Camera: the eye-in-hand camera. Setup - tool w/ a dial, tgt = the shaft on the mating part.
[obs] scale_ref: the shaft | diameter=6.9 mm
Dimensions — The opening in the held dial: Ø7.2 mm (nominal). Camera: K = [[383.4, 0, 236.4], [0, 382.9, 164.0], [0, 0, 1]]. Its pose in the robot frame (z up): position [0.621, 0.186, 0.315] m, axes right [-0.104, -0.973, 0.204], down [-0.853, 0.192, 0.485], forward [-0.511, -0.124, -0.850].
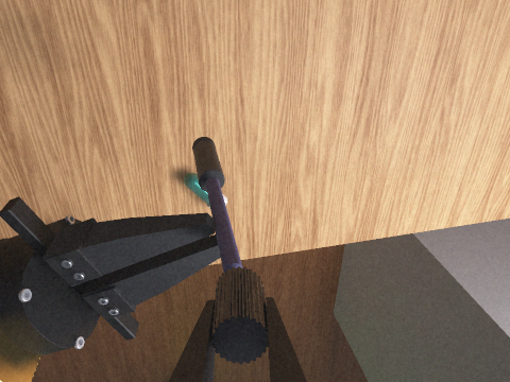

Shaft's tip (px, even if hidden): [234, 273]
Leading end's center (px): [239, 287]
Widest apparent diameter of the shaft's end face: 11 px
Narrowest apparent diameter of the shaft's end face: 8 px
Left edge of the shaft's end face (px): [228, 275]
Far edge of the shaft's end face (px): [235, 278]
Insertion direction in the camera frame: [-0.17, -0.43, 0.89]
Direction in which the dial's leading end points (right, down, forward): [0.00, -0.27, 0.96]
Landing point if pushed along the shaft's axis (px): [233, 262]
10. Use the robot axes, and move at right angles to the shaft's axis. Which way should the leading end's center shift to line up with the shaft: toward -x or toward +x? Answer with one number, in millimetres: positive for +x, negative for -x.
-5.1
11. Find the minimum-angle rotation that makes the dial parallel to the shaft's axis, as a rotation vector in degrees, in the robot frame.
[8, -11, 0]
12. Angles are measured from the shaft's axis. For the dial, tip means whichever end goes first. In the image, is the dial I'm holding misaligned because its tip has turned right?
Yes
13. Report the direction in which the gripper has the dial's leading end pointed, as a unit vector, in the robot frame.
[-0.26, -0.17, -0.95]
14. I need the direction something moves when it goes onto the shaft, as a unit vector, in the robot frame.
[-0.07, -0.03, -1.00]
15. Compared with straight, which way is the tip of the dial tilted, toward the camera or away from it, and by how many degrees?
Away from the camera, 12°
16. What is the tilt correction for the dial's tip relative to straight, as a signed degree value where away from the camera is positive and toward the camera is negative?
-12°
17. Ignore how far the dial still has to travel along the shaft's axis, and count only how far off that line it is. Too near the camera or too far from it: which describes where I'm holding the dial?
Too near the camera.
